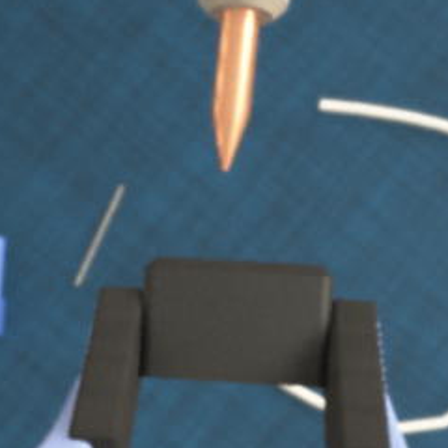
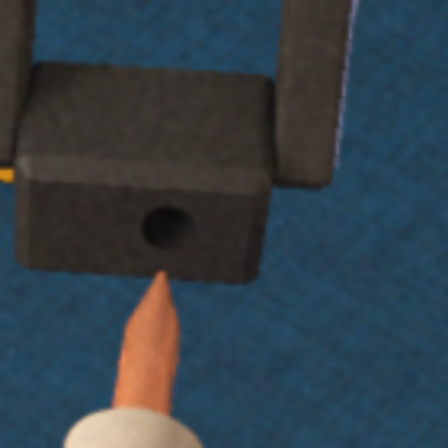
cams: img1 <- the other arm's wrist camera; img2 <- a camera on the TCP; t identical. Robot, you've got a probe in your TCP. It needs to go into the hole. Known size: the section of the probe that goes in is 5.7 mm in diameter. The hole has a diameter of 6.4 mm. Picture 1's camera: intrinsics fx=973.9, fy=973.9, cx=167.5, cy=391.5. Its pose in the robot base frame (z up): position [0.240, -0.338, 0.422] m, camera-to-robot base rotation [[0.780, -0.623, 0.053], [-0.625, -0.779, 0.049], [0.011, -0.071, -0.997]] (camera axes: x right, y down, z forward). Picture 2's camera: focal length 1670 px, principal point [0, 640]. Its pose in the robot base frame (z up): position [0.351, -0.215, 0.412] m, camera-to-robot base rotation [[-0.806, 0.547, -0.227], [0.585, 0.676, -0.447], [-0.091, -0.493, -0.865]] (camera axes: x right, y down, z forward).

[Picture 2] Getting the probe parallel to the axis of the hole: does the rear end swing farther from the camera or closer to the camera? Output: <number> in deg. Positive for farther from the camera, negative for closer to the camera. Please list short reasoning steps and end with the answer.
If it were straight, the probe would be seen about 43° from end-on
It's seen about 43° from end-on
Its rear end leans 43 - 43 = 0°
Answer: 0
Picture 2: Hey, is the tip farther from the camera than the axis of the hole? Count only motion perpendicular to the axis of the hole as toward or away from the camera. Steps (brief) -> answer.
Picture 2: tip at [161, 275], hole at [168, 228]
Picture 1: tip at [224, 170], hole at [217, 264]
Let g be the gap along the axis, d the offset away from picture 2's camera, and s the offset to the right in picture 2
s ≈ -0.3 mm
In picture 2 it looks 4.8 mm out along the axis: 0.66 g + 0.75 d = 4.8
In picture 1 it looks 14.1 mm out along the axis: 0.99 g - 0.11 d = 14.1
Solving: g = 13.6 mm, d = -5.6 mm
Answer: no
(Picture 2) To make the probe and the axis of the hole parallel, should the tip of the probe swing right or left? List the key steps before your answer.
Tip at [161, 275]
20 mm back along its center line: [140, 415]
If it were straight, that would be at [149, 416]
The difference has a component of 9.3 px left
At about 10.12 px/mm, that's 9.3 / 10.12 = 0.9 mm
Its rear end leans asin(0.9 / 20) = 3° that way, so its tip points right
Answer: left
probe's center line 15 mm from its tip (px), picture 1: [235, 71]
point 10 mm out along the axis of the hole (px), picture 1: [221, 200]
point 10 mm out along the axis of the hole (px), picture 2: [163, 290]
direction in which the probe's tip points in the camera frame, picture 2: [0.16, -0.81, 0.56]
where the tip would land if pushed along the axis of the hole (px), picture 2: [169, 189]
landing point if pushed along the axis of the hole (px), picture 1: [219, 259]
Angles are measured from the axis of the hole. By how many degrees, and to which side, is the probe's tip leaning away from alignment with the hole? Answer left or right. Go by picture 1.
3 degrees, left
